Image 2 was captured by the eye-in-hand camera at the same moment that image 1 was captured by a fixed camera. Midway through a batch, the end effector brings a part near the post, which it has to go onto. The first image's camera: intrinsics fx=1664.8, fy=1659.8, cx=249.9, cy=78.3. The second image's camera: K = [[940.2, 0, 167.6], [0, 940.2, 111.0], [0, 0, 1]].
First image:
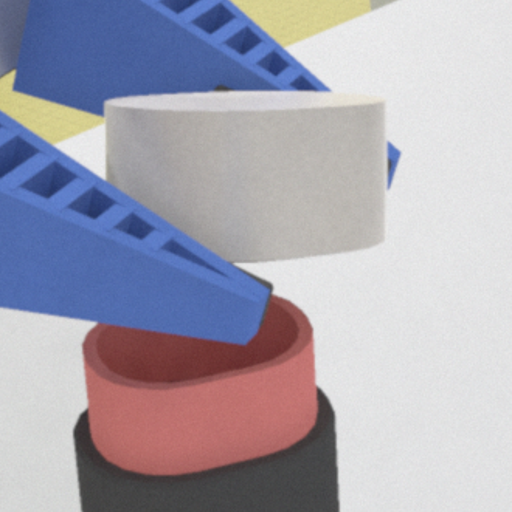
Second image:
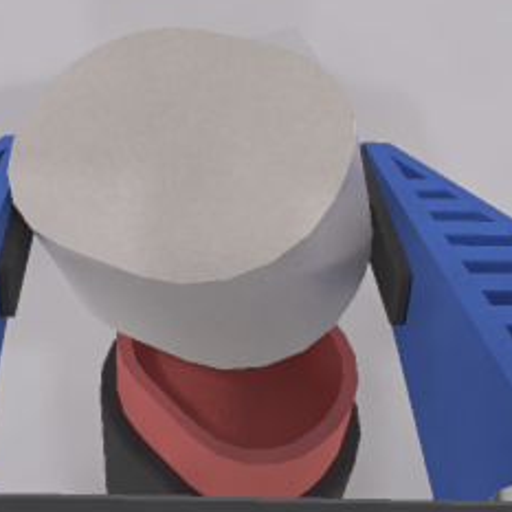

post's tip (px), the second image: (235, 347)
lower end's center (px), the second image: (213, 235)
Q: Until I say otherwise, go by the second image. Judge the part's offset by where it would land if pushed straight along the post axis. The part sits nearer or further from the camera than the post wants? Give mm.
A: Further, 6.4 mm.
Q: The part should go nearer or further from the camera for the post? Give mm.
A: Nearer, 6.4 mm.
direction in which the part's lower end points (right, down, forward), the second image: [0.26, 0.63, 0.73]
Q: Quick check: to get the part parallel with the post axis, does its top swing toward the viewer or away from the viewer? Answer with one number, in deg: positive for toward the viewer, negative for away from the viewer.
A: -6
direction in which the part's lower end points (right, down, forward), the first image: [0.00, 1.00, 0.06]
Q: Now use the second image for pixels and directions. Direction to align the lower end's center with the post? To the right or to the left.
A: right
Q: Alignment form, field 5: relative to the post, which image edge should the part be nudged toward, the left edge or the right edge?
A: Right edge
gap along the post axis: 14.0 mm
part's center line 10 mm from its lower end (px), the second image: (193, 188)
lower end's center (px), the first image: (247, 240)
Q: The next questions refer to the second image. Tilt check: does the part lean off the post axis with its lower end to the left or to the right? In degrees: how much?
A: 15° right
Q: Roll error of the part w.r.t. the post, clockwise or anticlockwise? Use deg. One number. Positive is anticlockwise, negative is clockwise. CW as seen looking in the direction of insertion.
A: +16
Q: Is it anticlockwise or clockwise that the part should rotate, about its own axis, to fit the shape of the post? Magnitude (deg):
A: 16° clockwise
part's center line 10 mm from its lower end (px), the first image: (247, 166)
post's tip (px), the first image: (197, 336)
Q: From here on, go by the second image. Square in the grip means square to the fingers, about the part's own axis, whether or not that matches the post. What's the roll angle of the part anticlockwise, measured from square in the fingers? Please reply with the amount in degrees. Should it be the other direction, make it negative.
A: -29
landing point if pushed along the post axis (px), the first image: (253, 333)
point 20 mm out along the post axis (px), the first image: (187, 202)
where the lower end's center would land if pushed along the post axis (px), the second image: (207, 301)
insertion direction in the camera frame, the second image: [-0.02, 0.70, 0.71]
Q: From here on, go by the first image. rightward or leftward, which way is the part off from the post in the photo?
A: rightward
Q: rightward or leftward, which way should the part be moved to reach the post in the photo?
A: leftward
